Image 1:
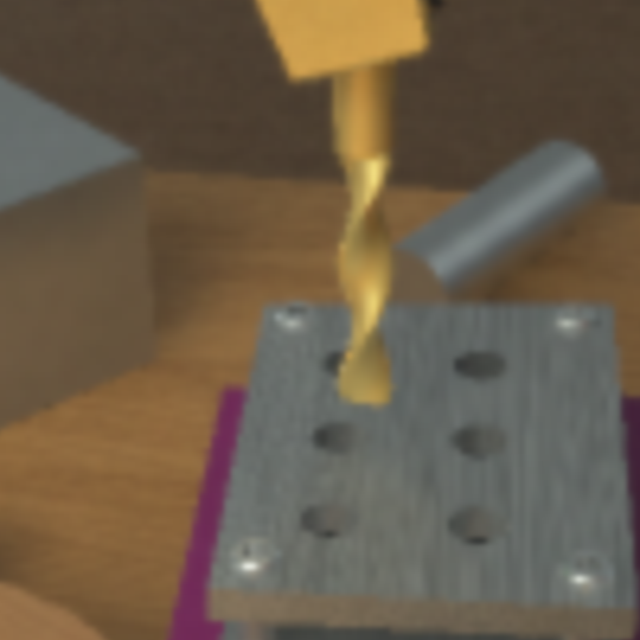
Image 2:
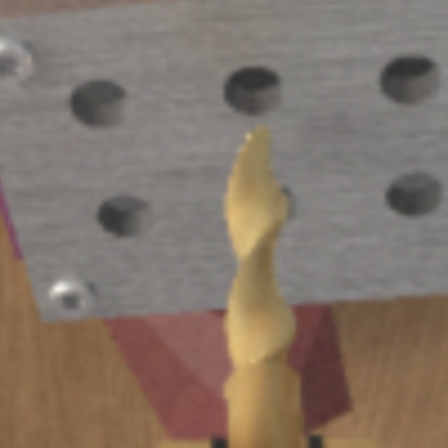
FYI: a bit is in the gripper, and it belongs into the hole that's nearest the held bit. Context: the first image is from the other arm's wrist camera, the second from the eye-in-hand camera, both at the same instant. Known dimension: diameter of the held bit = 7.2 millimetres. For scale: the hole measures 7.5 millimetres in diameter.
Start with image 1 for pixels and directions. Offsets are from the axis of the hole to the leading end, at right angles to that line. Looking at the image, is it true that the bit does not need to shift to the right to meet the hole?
Yes
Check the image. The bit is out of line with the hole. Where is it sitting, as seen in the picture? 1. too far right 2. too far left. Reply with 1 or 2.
1
